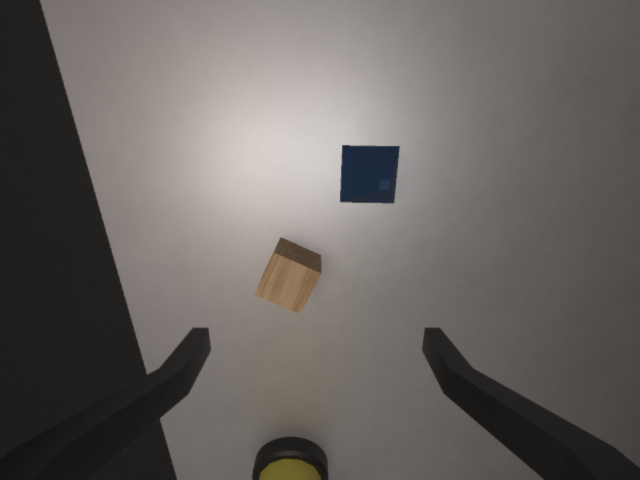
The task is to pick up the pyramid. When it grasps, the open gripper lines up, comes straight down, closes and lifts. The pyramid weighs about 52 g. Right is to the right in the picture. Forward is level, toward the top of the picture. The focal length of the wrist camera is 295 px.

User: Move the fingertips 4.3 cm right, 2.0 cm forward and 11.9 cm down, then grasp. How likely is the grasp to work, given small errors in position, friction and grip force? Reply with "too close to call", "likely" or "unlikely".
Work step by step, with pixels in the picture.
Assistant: Open fingertips: [319, 216] and [429, 216]
Their height above the table: 4.4 cm
Way in: clear.
Between the pads: nothing. They close 1.1 cm to the side of it.
Answer: unlikely

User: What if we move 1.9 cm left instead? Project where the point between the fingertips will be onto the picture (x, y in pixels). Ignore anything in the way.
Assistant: [267, 340]

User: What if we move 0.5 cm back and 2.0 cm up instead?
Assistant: [317, 391]

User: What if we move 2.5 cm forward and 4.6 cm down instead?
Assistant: [316, 241]

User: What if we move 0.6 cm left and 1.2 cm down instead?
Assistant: [302, 321]

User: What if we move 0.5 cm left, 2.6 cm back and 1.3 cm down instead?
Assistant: [306, 368]

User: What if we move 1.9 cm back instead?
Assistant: [317, 377]

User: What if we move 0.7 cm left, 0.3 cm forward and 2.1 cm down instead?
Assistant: [302, 304]

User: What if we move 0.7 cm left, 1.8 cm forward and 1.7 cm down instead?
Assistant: [301, 278]
